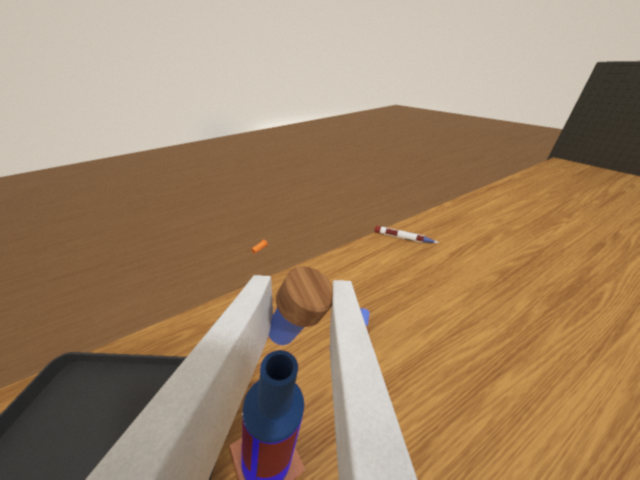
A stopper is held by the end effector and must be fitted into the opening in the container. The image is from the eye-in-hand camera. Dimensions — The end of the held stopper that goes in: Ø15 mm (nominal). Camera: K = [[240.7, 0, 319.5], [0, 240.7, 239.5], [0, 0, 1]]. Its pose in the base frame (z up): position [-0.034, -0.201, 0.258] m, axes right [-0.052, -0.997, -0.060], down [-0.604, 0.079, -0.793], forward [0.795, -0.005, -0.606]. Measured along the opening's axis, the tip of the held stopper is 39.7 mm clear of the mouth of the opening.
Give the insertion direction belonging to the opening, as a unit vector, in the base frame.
[-0.14, 0.23, -0.96]
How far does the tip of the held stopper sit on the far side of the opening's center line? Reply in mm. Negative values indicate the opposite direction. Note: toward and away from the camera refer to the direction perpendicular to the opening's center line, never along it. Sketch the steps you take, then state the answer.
Tip at (281, 330), opening at (279, 366)
Gap along the axis ≈ 39.7 mm
Pushed straight in, it lands at (274, 381)
Its miss has a component of 15.3 px towards the camera
Scale that way ≈ 1.77 px/mm
Offset = 15.3 / 1.77 = 8.6 mm
So: -8.6
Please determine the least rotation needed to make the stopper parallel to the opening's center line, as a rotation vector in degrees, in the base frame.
[-15, 9, 4]
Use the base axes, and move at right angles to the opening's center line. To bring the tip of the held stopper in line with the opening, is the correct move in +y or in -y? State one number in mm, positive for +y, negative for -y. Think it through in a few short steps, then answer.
Move right ≈ 1.5 mm, along [-0.05, -0.97, -0.23]
Move away from the camera ≈ 8.6 mm, along [0.99, -0.02, -0.15]
y: 1.5 × -0.97 + 8.6 × -0.02 = -1.6 mm
So: -1.6
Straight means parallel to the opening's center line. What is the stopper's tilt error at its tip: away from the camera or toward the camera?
The tip is off by 9° away from the camera.
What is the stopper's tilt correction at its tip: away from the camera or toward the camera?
The tip needs 9° toward the camera.
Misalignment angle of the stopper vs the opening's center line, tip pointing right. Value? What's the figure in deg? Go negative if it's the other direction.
-16
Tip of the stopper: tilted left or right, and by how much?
Left by 16°
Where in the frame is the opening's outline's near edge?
(277, 380)
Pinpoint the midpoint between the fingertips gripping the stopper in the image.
(301, 301)
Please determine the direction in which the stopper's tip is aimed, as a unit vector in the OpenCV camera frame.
[-0.43, 0.71, 0.56]
